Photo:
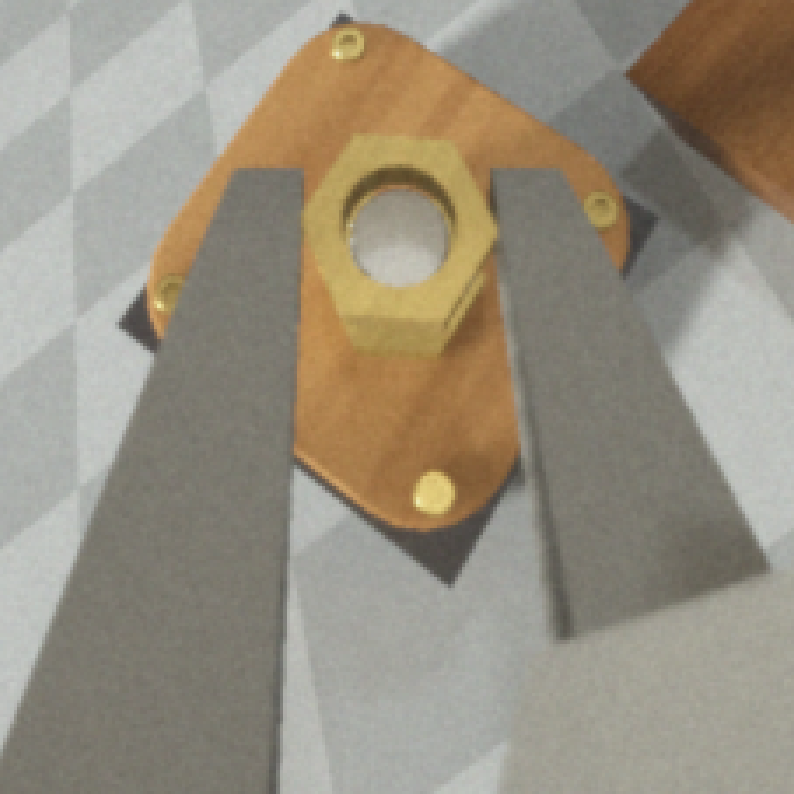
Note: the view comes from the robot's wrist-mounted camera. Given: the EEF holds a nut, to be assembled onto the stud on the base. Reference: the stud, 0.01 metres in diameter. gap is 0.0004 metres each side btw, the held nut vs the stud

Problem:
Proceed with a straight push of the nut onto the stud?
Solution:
Yes. It's lined up and straight, so slide it straight on.
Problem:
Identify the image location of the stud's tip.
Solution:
(399, 238)
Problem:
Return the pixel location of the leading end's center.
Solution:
(399, 241)
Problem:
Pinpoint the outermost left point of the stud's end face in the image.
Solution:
(350, 238)
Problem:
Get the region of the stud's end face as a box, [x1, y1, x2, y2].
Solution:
[351, 188, 448, 289]
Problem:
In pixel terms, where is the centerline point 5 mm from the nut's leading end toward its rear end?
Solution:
(398, 231)
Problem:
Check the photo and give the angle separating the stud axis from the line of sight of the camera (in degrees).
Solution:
10°
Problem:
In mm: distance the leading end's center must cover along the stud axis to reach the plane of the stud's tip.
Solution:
Unclear when looking along the axis: about 0 to 12 mm. A side view would settle it.
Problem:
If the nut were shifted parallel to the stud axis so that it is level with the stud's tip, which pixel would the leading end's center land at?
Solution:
(399, 241)
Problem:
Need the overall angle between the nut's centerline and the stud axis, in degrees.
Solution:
0°
